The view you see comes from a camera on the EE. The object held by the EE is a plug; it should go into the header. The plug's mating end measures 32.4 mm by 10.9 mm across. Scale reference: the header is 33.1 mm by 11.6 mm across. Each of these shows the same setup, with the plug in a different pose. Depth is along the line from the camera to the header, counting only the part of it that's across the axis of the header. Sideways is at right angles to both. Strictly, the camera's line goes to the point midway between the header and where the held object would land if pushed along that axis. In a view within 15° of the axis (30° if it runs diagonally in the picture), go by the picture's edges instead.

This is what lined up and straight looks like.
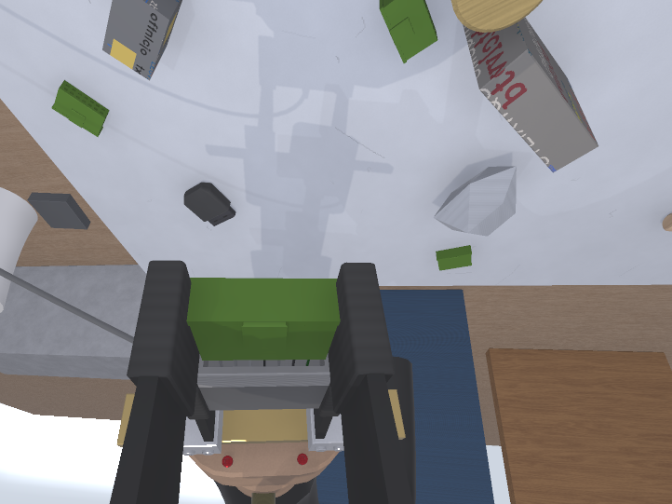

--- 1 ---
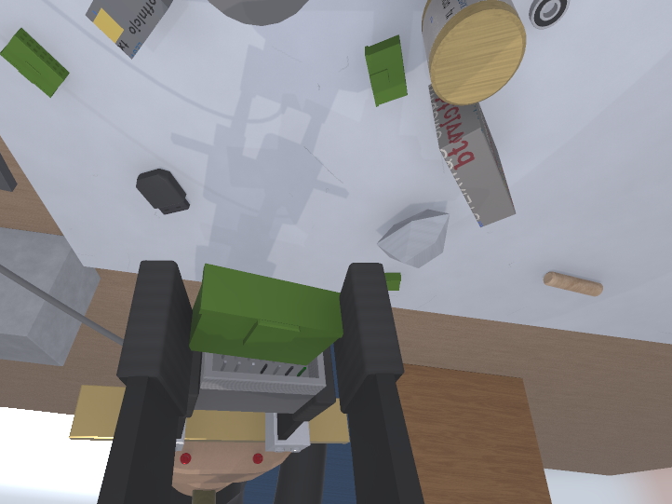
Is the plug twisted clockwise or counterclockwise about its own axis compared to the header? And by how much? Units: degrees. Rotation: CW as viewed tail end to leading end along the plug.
Clockwise, 0.7°
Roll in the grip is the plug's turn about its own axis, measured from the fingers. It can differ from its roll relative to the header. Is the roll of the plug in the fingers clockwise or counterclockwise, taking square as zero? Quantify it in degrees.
Clockwise, 0.1°
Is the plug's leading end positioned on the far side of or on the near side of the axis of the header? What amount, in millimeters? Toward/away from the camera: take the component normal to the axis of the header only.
Near side, 5.1 mm
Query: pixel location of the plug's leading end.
(250, 340)
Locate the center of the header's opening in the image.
(267, 356)
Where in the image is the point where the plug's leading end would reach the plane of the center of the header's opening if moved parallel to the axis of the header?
(240, 358)
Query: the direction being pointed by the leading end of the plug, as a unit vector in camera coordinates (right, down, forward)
[-0.40, 0.46, 0.80]

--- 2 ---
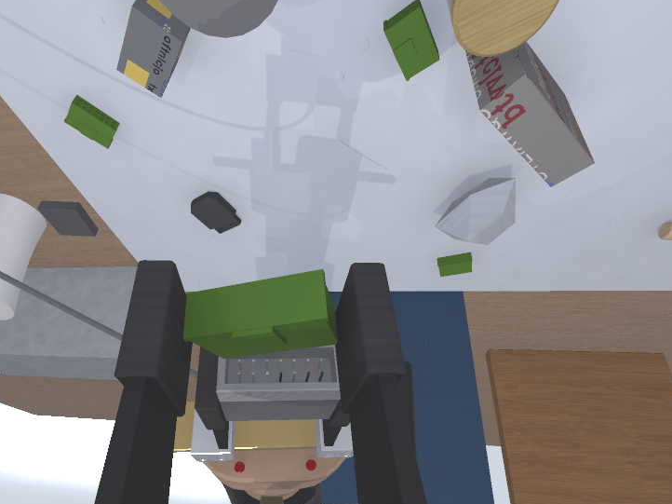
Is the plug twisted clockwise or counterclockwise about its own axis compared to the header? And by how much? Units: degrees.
0.0°
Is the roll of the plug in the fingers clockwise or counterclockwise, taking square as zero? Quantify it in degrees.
Counterclockwise, 1.7°
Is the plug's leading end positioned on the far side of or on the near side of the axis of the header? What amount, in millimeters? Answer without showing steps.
Far side, 3.7 mm
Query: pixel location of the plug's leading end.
(278, 332)
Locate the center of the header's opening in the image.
(281, 364)
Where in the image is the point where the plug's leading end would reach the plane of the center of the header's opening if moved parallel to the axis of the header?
(277, 353)
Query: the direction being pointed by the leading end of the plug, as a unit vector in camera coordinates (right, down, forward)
[0.26, 0.32, 0.91]

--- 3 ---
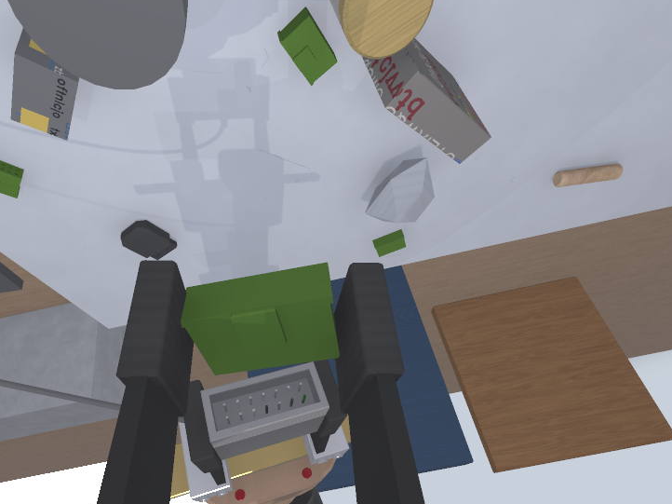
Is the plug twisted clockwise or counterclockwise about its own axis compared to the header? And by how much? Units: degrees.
Clockwise, 14.9°
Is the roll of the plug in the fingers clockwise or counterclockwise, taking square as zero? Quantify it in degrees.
Clockwise, 1.9°
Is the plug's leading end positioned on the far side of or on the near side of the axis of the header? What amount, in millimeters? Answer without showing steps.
Far side, 5.0 mm
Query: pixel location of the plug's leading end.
(276, 350)
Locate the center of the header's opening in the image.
(265, 398)
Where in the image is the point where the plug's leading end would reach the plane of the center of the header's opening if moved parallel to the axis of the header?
(274, 383)
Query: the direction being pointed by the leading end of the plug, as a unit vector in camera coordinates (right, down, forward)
[0.20, 0.67, 0.71]

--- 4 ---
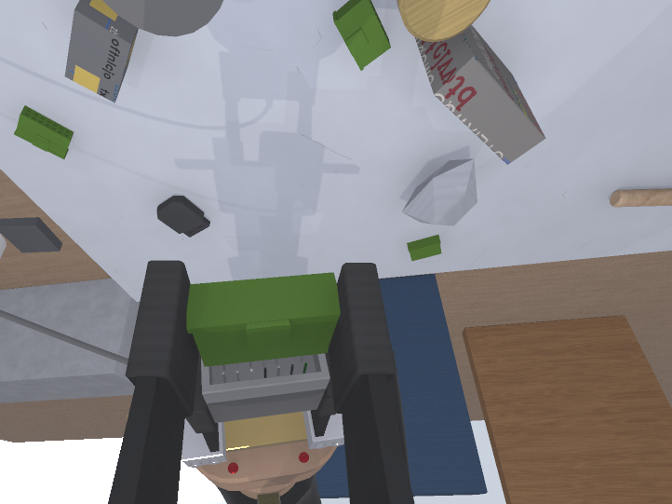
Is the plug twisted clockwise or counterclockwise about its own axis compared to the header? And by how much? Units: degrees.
0.0°
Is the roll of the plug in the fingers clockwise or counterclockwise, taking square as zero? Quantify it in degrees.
Counterclockwise, 6.5°
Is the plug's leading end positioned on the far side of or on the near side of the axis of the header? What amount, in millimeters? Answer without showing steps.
Near side, 0.2 mm
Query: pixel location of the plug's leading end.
(264, 341)
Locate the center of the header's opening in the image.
(264, 360)
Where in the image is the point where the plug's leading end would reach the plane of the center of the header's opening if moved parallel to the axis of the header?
(264, 360)
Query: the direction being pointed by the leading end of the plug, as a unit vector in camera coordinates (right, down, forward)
[-0.07, 0.50, 0.86]
